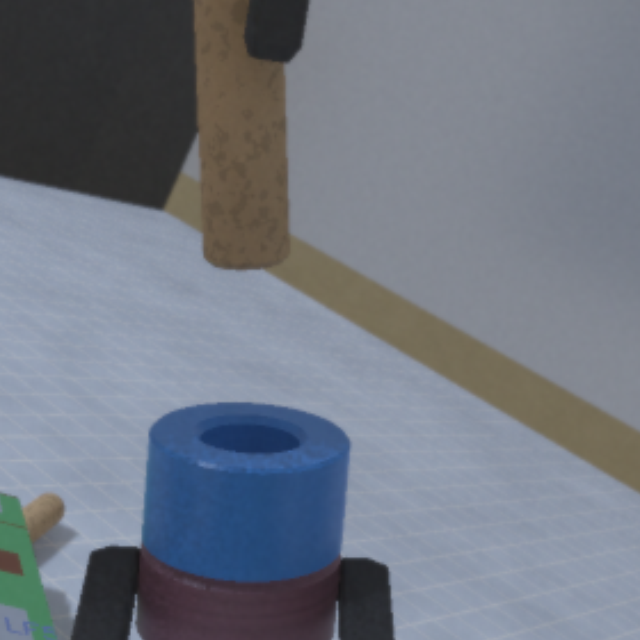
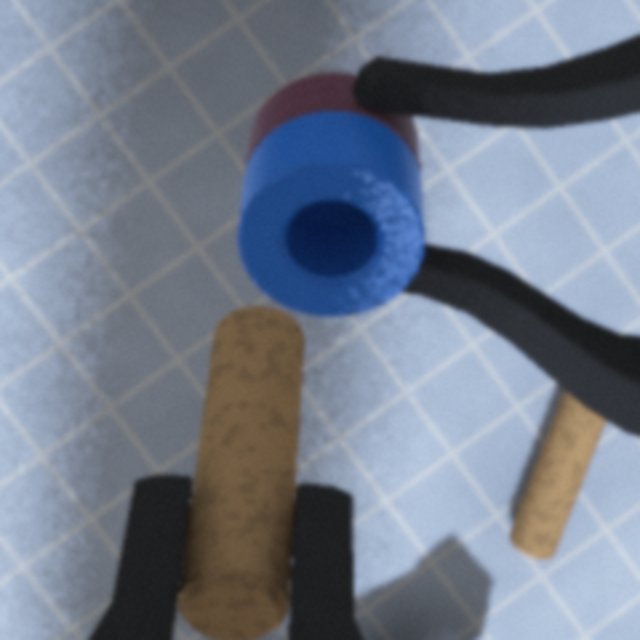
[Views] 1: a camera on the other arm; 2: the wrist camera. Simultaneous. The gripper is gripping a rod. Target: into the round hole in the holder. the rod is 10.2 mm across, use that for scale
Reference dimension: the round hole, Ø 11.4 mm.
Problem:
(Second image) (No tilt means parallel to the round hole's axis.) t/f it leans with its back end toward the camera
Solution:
false
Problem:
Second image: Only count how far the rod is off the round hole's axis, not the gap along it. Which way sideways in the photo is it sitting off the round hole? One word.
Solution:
left
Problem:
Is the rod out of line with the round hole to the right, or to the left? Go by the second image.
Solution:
left
